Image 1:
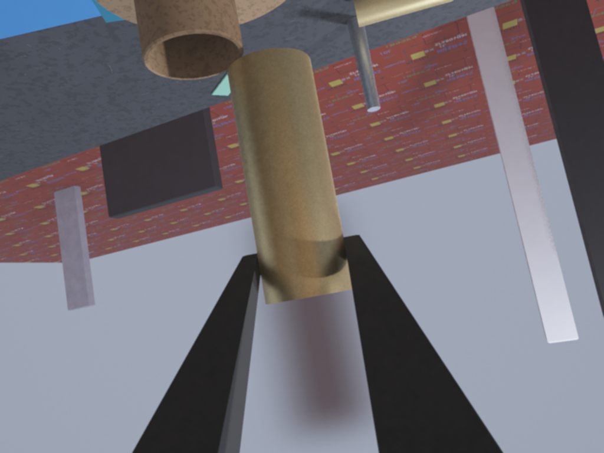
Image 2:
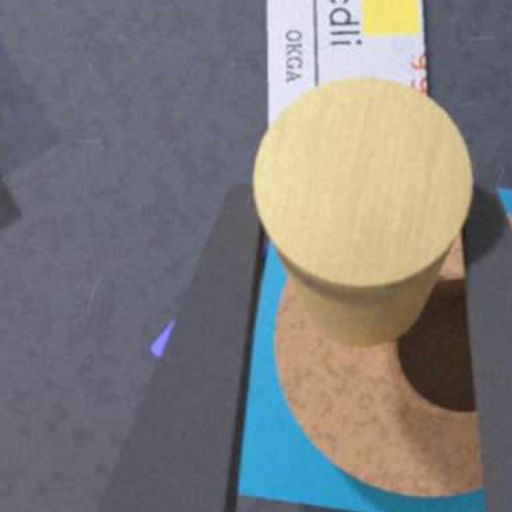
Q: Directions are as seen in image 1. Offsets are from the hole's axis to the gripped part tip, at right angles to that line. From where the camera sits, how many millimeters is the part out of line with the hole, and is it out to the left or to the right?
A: 22.1 mm, to the right

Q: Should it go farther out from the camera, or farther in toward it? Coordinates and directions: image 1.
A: Farther in toward the camera, 8.9 mm.

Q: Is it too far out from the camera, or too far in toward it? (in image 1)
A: Too far out from the camera, 8.9 mm.
